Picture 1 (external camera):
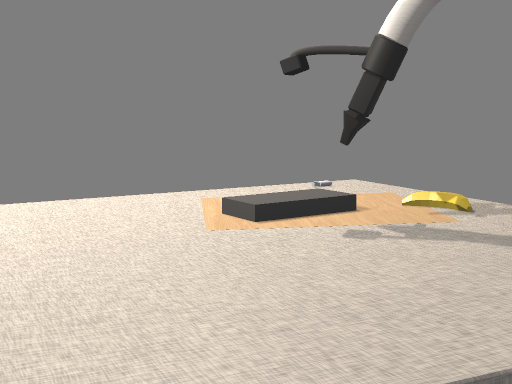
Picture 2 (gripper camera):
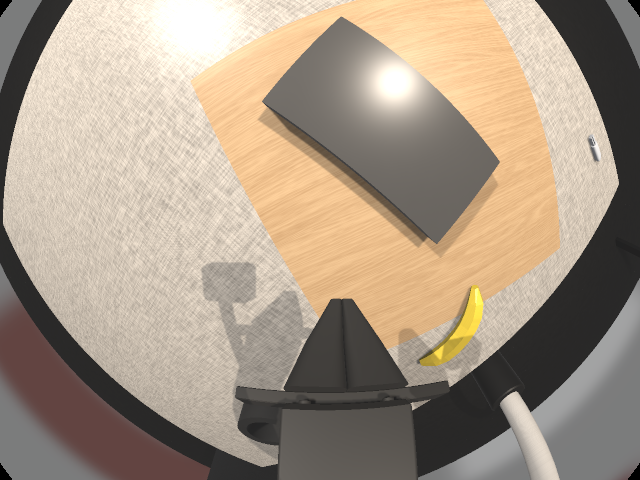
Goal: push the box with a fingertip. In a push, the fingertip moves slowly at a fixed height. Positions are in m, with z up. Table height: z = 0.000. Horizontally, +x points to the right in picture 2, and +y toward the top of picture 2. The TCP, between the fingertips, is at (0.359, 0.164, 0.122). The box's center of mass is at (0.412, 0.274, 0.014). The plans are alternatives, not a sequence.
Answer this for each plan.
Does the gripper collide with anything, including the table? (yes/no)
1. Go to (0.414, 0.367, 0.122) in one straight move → no
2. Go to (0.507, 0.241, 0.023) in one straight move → yes
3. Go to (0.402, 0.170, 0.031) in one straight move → no
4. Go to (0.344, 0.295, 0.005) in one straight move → yes
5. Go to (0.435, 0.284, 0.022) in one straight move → yes
